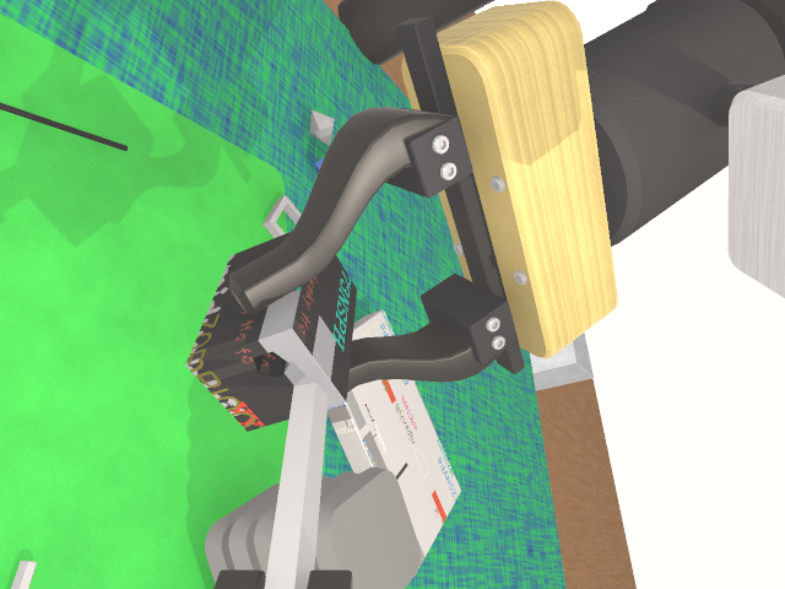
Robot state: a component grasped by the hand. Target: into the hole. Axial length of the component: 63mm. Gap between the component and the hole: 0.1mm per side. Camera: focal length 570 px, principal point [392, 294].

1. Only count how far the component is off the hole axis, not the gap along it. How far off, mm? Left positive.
-11.3 mm

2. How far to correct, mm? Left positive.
11.3 mm

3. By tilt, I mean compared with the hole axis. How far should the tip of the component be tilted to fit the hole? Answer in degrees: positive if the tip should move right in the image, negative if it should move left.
+2°

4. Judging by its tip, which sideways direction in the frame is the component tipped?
Left

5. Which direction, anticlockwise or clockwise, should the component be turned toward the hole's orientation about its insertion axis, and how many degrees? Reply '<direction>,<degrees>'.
anticlockwise,14

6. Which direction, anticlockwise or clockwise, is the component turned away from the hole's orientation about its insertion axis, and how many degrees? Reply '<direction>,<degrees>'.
clockwise,14

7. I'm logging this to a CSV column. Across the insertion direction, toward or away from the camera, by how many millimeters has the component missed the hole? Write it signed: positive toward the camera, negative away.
-0.8

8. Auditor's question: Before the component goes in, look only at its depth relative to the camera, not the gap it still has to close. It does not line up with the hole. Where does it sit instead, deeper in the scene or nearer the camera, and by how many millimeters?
Deeper in the scene, 0.8 mm
